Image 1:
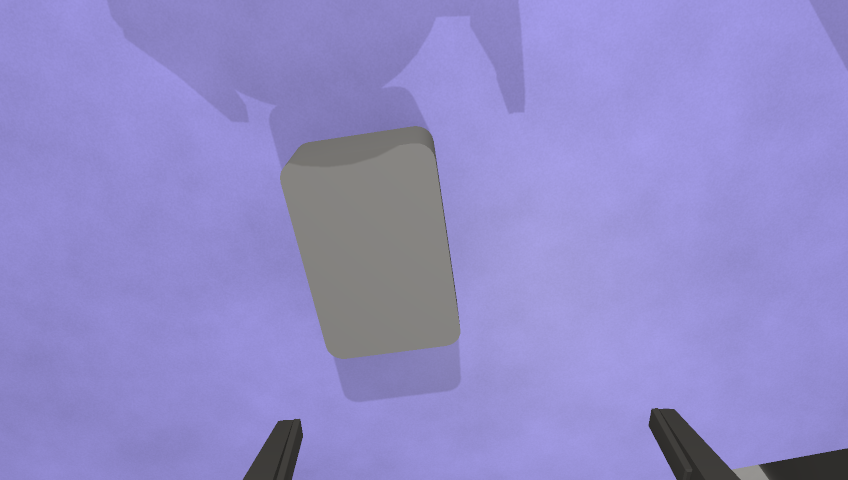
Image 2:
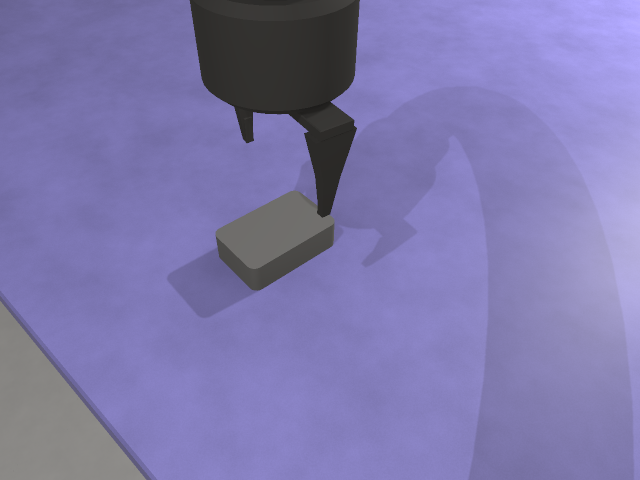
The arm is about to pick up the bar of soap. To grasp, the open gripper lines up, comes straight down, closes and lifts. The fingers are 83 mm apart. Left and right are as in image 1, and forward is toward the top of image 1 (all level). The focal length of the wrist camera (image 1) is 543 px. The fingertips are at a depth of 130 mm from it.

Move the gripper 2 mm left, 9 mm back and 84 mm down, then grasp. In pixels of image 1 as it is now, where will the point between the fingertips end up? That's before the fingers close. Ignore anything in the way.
(448, 280)

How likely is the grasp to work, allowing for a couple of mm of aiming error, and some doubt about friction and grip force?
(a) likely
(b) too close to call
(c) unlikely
c

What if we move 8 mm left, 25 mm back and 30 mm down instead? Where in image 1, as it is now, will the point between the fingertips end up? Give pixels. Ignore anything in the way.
(435, 412)
